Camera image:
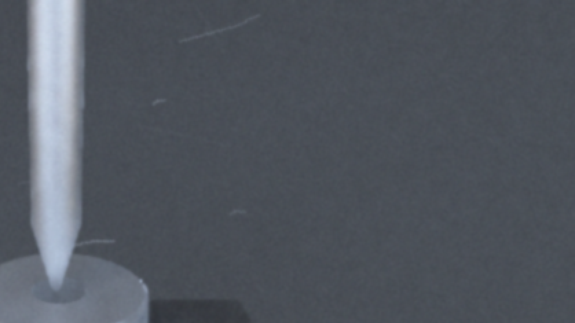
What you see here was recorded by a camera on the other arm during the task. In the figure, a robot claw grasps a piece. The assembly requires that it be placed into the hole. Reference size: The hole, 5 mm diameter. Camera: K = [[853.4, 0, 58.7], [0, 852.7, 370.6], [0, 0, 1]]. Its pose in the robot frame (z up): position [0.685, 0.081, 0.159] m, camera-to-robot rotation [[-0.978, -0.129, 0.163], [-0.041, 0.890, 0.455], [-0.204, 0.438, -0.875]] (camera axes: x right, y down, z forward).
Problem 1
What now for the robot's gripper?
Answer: It's lined up and straight, so guide it straight in.
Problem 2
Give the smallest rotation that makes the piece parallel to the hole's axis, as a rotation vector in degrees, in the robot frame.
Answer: [0, 0, 0]
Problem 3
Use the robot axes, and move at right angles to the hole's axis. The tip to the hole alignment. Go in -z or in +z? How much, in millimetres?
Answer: -z, 0.1 mm
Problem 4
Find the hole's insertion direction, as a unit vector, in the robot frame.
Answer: [-0.02, 0.99, -0.11]
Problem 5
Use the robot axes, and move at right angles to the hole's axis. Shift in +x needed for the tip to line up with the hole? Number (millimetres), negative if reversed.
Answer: -0.3
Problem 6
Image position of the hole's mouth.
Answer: (59, 290)
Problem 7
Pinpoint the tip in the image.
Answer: (56, 288)
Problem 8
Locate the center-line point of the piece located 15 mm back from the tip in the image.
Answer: (56, 124)
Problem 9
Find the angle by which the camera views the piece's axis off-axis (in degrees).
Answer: 62.2 deg
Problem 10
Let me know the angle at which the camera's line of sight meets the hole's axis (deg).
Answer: 62.2 deg
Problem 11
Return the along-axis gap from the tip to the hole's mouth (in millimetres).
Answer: 0.2 mm
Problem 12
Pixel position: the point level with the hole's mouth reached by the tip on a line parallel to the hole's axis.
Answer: (56, 290)
